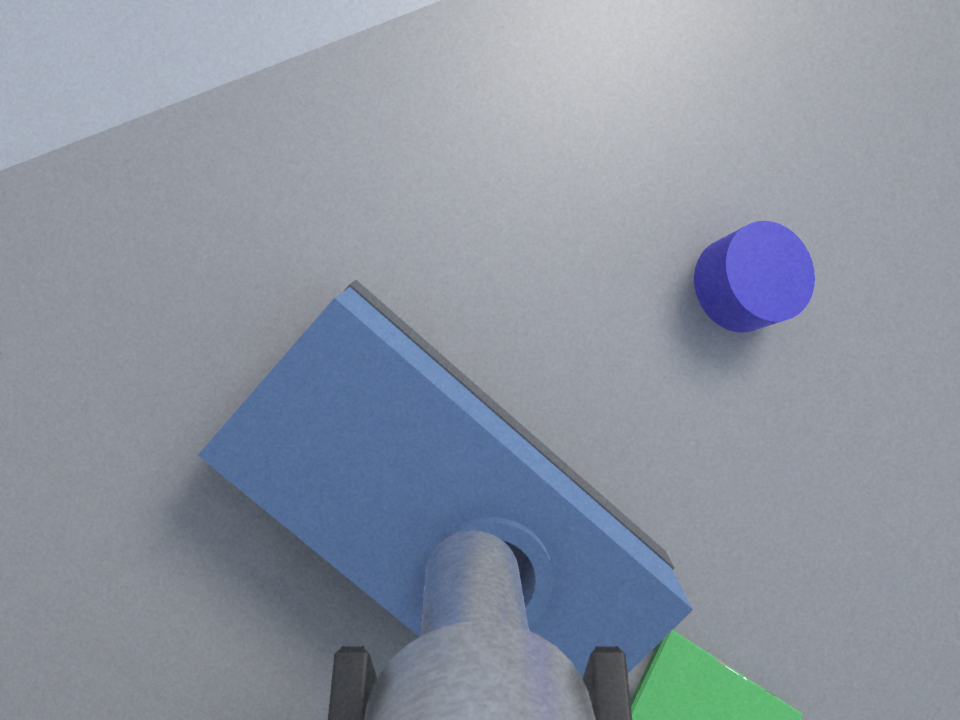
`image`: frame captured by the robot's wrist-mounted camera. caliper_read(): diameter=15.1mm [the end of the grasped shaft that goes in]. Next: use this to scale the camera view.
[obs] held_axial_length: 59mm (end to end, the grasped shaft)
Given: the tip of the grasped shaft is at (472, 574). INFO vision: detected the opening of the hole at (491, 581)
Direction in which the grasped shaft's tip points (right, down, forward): [-0.03, -0.20, 0.98]
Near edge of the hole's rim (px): (491, 539)
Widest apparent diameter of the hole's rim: 89 px
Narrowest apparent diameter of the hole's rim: 83 px
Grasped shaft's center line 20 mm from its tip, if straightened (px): (470, 636)
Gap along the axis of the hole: 17.3 mm
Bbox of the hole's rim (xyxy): [446, 539, 535, 622]
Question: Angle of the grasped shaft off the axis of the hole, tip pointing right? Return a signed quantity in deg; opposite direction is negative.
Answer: -2
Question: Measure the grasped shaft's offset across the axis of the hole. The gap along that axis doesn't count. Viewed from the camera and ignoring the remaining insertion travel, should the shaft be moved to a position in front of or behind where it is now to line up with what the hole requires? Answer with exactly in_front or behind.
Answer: behind
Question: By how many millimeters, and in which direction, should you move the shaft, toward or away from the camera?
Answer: 9.2 mm away from the camera
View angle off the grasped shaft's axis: 26°
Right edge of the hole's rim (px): (535, 580)
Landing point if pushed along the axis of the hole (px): (472, 533)
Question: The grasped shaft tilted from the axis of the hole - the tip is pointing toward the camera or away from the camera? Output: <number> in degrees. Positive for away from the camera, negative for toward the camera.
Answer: -1
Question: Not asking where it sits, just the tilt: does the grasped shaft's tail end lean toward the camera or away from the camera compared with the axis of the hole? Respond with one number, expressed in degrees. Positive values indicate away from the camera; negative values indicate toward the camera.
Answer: +1
